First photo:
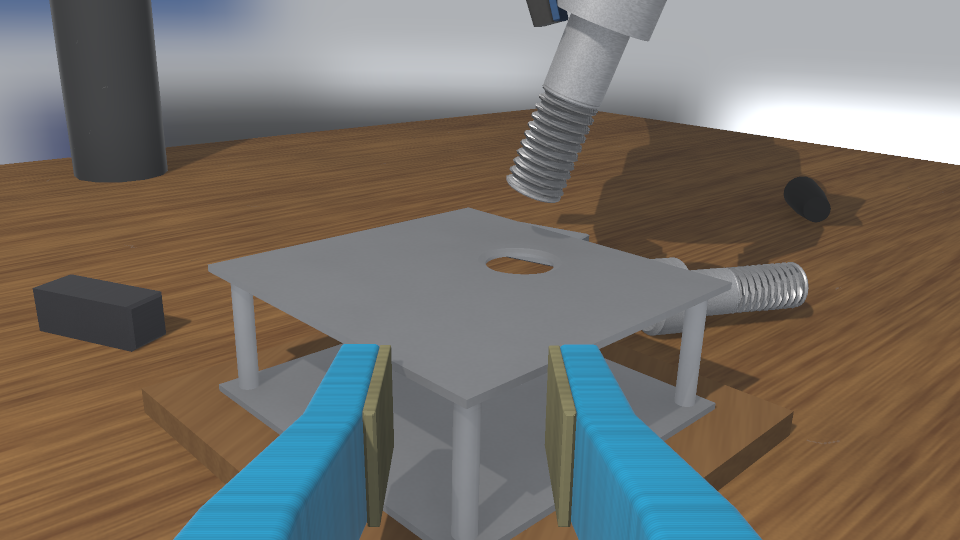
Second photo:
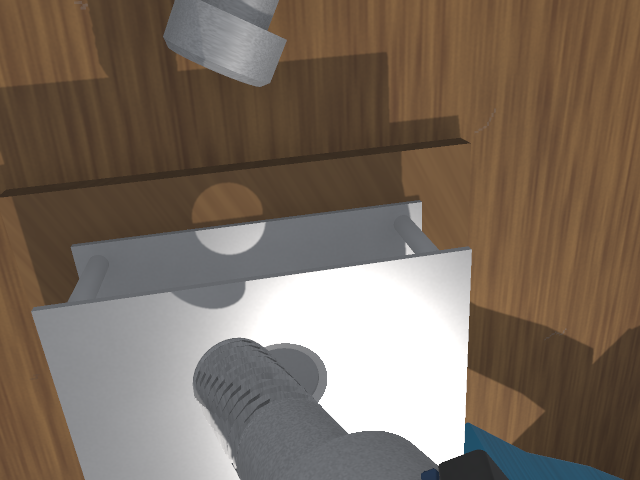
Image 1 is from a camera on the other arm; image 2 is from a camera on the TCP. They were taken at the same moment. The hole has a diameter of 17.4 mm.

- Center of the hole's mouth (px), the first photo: (519, 260)
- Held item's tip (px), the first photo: (532, 190)
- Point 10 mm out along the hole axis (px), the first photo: (521, 222)
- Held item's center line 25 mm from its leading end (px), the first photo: (568, 102)
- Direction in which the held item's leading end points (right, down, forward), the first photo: [-0.34, 0.85, 0.40]
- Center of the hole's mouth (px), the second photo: (281, 383)
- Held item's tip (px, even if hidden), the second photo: (232, 375)
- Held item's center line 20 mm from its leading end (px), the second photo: (270, 425)
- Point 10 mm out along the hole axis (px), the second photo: (286, 412)
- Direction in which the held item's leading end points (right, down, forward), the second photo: [-0.43, -0.18, 0.88]
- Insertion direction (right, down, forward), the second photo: [-0.17, -0.38, 0.91]
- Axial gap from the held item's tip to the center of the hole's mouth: 14 mm
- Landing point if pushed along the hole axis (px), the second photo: (231, 335)
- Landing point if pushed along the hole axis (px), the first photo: (530, 241)
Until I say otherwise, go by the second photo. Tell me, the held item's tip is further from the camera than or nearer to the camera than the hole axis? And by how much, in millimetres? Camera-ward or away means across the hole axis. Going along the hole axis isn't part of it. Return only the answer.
14 mm nearer
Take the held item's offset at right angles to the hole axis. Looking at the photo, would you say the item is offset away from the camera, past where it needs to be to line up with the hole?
No
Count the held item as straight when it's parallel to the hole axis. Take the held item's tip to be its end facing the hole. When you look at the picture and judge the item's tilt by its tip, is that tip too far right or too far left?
The tip is too far left.
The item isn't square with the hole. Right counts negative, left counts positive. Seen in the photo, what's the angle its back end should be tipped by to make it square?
17°
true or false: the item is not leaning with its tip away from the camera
false
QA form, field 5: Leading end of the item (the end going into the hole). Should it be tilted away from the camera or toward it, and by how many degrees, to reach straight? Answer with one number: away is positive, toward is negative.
-10°
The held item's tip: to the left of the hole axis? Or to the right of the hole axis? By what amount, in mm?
10 mm left
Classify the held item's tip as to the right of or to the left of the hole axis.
Left
